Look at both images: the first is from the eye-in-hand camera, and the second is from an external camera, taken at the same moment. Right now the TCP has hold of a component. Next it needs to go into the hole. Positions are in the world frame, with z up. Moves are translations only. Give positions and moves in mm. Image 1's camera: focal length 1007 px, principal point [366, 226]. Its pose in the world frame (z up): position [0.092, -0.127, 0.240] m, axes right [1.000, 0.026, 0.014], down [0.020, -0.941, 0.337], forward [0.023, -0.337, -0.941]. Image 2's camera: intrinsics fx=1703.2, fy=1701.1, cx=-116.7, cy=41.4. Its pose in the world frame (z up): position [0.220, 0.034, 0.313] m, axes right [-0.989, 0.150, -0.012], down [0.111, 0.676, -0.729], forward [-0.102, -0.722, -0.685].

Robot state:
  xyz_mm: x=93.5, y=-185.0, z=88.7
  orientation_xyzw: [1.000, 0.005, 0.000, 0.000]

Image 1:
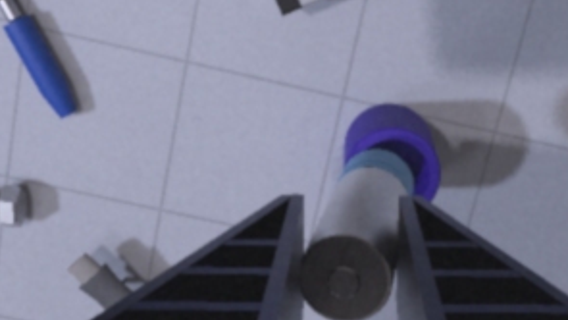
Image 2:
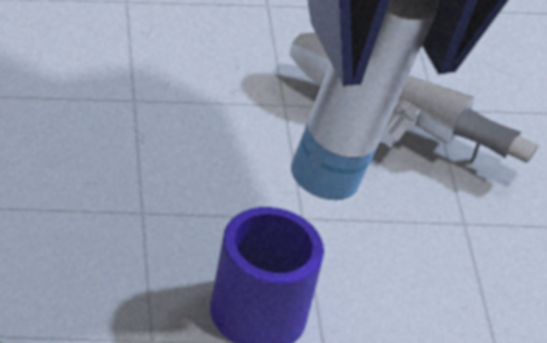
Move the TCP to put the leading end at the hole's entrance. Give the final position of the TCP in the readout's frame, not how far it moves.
x=97.8, y=-191.7, z=60.3
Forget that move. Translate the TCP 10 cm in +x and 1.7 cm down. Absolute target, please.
x=193.5, y=-185.0, z=71.7
